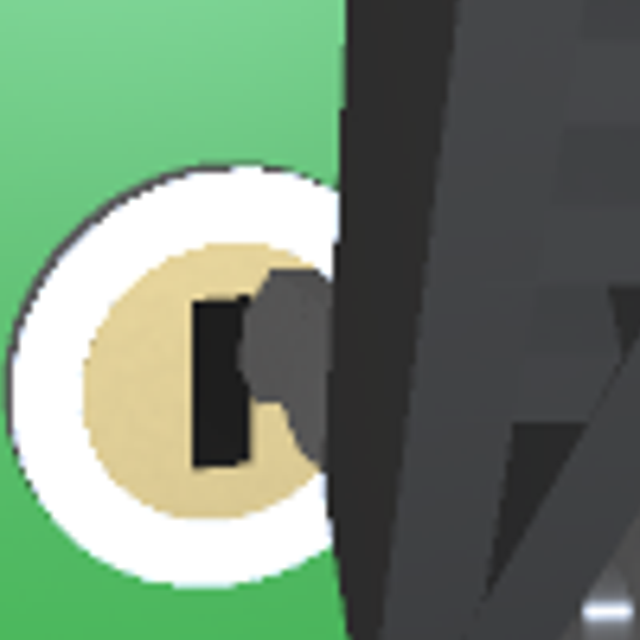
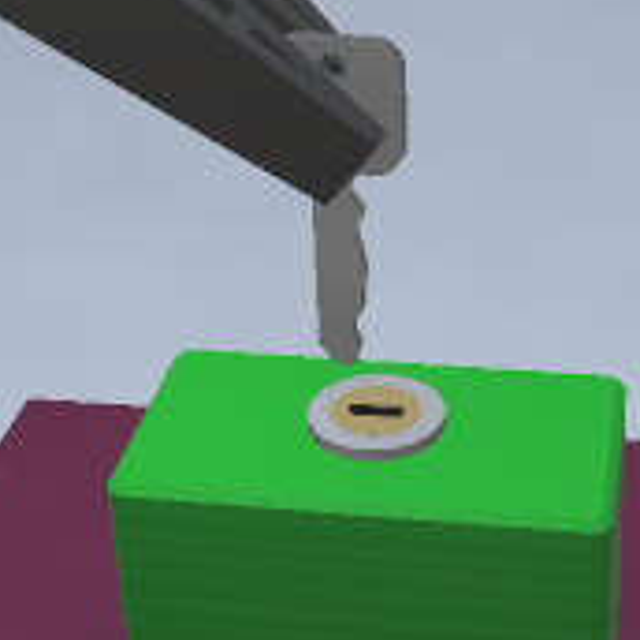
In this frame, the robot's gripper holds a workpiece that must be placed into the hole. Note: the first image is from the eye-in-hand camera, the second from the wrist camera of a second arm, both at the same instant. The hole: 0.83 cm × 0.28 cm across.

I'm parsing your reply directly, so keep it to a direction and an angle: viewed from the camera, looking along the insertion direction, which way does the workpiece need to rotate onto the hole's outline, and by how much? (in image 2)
counterclockwise 6°

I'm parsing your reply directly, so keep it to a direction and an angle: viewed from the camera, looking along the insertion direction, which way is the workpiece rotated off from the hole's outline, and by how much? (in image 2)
clockwise 6°

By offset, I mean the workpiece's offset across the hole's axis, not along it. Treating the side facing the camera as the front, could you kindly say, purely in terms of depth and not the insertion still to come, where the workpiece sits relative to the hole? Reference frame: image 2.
Behind it

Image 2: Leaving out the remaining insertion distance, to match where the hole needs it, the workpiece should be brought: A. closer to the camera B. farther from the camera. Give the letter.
A

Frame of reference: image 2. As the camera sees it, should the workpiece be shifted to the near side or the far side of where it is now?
the near side

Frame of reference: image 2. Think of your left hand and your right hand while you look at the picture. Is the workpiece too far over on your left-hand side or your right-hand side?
It's too far over on the left-hand side.

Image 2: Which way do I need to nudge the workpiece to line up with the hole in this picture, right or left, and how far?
Right, 3.9 mm

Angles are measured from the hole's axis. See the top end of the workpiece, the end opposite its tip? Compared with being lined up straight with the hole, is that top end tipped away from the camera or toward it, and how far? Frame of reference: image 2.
Away from the camera, 3 degrees.

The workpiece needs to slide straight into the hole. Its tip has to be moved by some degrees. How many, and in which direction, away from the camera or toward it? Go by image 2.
3 degrees, away from the camera.
